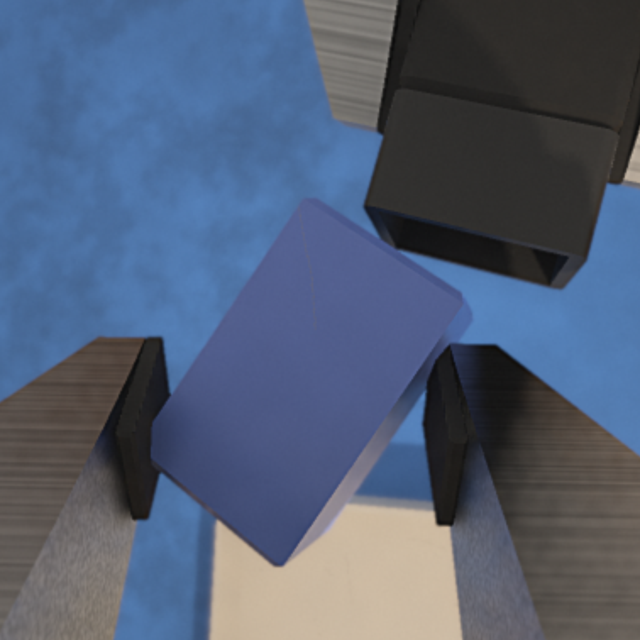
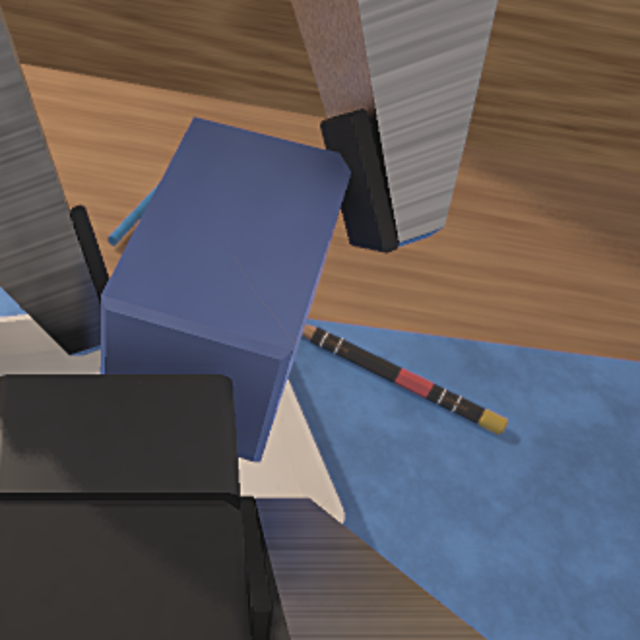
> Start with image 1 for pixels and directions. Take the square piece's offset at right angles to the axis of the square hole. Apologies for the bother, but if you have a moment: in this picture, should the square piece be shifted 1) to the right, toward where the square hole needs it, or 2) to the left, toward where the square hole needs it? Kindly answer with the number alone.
1
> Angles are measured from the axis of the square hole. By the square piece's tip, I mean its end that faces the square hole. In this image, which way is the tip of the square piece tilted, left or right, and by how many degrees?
Right, 18.8 degrees
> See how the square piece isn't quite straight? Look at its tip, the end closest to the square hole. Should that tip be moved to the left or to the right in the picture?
Left
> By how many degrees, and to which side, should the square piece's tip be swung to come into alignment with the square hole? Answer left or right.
18.8 degrees, left
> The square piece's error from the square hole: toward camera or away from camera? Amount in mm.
Toward camera, 4.3 mm.
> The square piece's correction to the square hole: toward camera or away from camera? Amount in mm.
Away from camera, 4.3 mm.
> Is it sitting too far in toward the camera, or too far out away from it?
Too far in toward the camera
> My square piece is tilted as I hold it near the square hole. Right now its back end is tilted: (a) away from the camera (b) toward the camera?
a
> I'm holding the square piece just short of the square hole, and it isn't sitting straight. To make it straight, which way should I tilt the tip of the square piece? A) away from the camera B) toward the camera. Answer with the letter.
A
